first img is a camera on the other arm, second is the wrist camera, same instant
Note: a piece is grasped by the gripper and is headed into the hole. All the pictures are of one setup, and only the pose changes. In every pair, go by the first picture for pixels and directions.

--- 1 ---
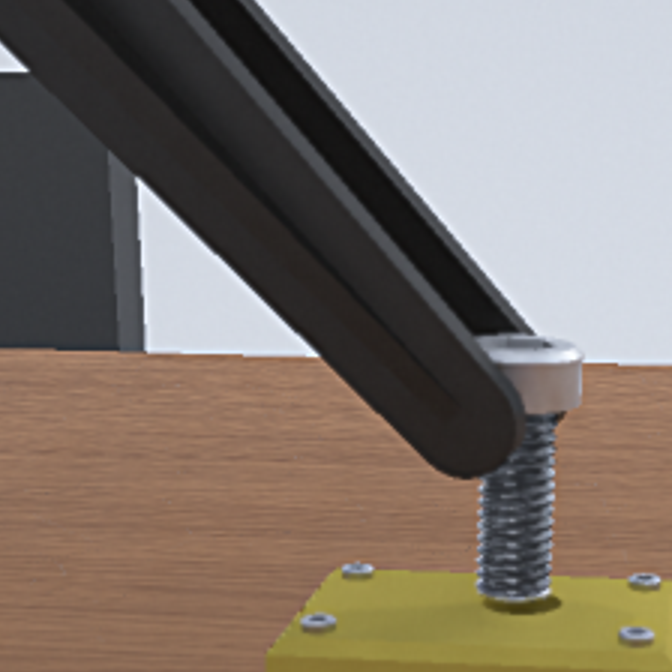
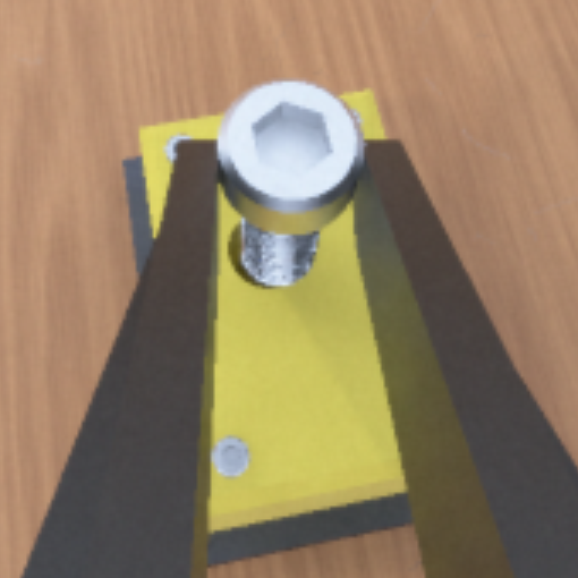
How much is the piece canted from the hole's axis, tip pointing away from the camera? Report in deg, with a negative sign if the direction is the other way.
1

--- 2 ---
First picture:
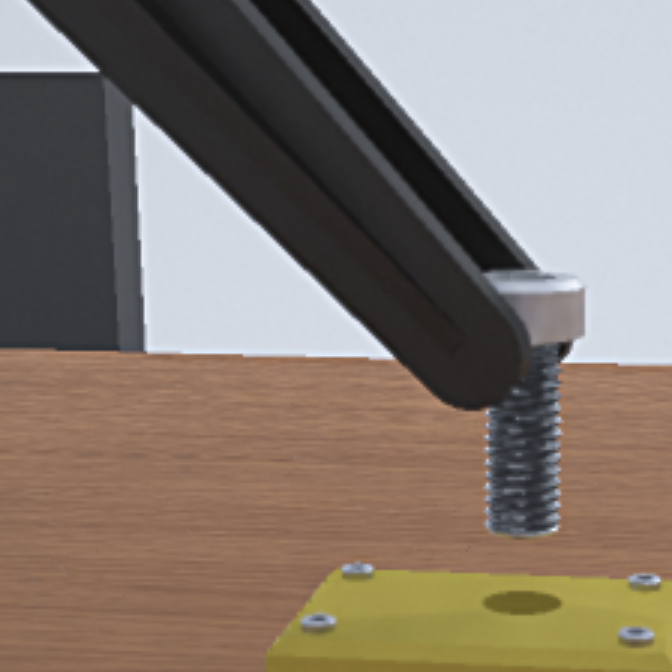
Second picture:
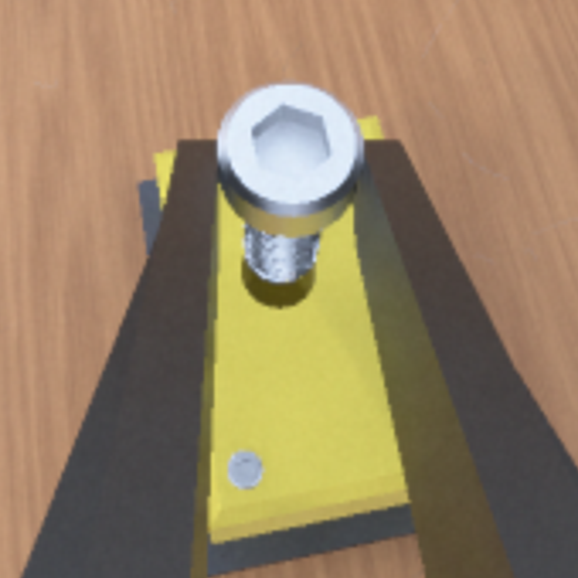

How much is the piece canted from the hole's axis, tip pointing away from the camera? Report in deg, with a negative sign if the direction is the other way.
0

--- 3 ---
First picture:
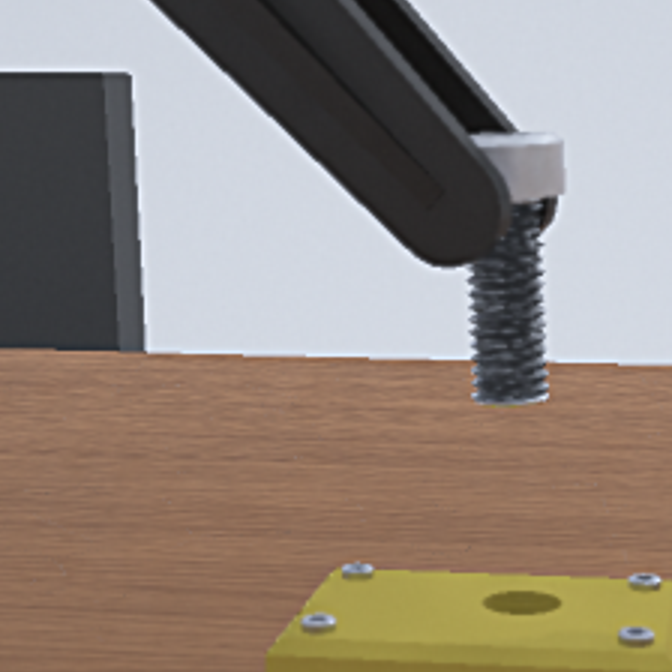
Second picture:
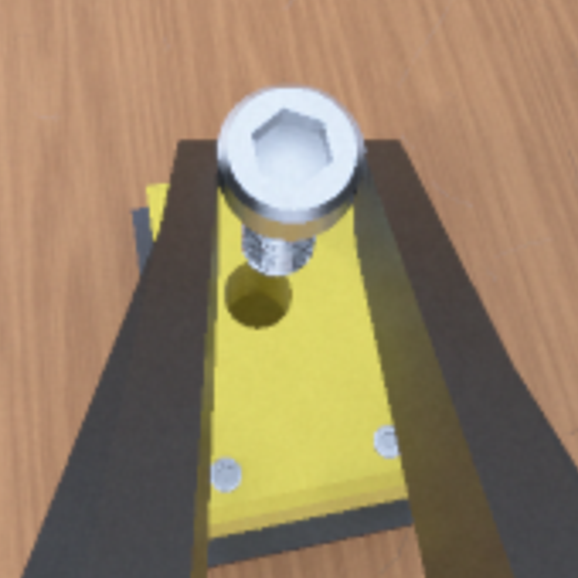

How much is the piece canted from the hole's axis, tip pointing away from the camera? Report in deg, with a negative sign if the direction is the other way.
0

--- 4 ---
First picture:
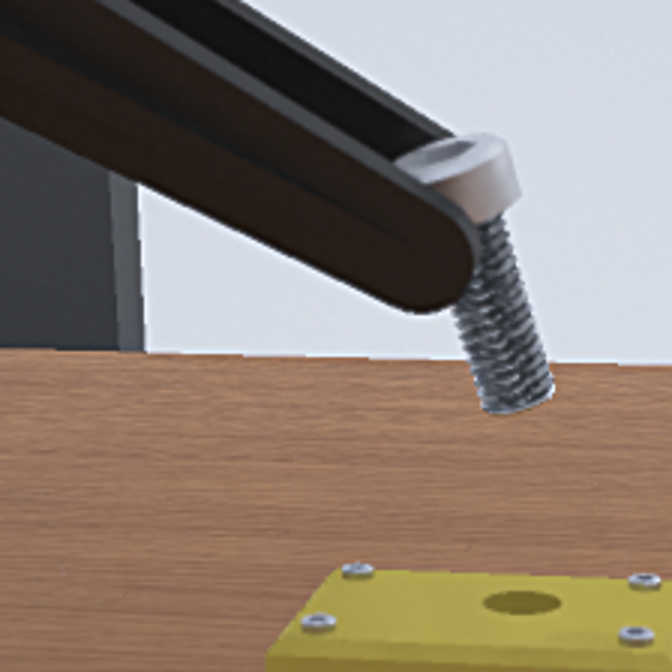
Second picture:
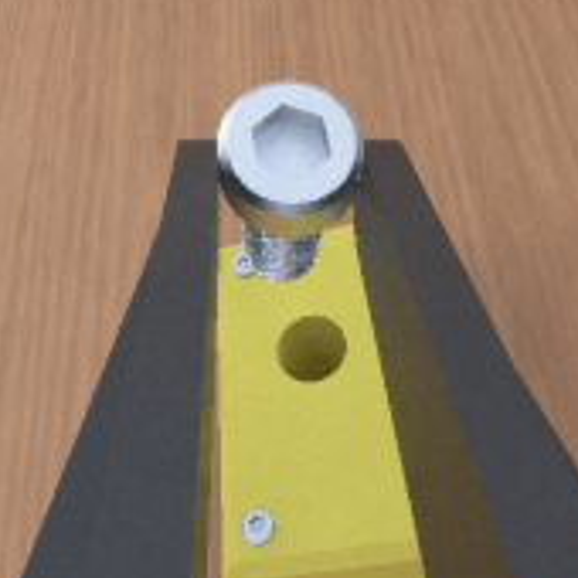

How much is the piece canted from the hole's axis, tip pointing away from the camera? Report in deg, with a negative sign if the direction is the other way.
12

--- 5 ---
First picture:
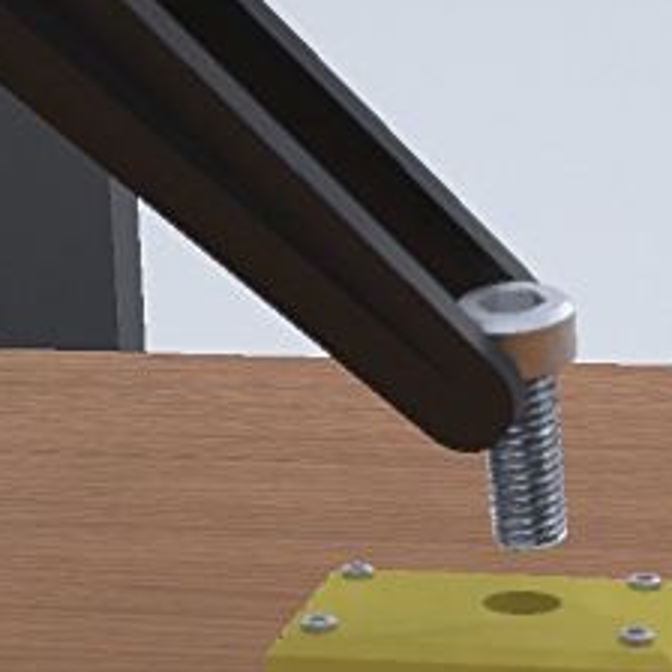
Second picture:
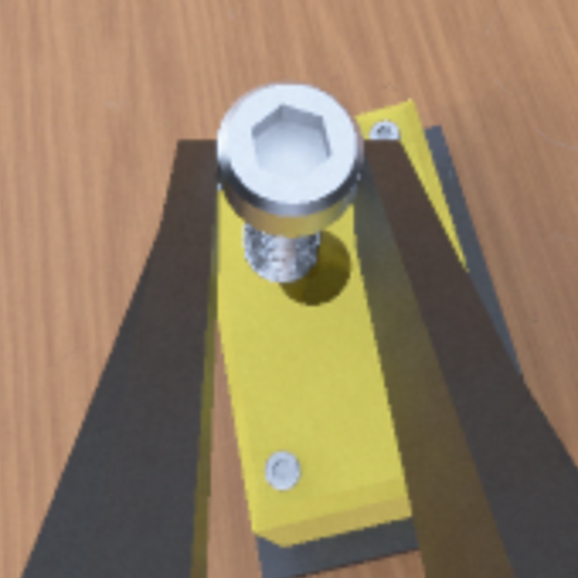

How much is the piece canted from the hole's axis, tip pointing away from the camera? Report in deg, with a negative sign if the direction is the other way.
13
